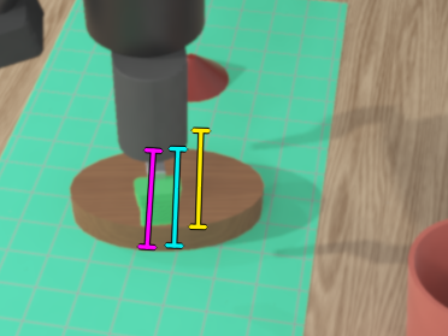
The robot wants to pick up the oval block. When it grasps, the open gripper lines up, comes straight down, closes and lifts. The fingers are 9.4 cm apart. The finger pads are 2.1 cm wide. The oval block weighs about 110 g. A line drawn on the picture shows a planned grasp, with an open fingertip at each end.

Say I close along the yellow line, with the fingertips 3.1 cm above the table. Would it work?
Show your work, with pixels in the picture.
Open fingertips: [198, 226] and [201, 130]
Way in: clear.
Between the pads: nothing. They close 0.8 cm short of it.
Answer: No.
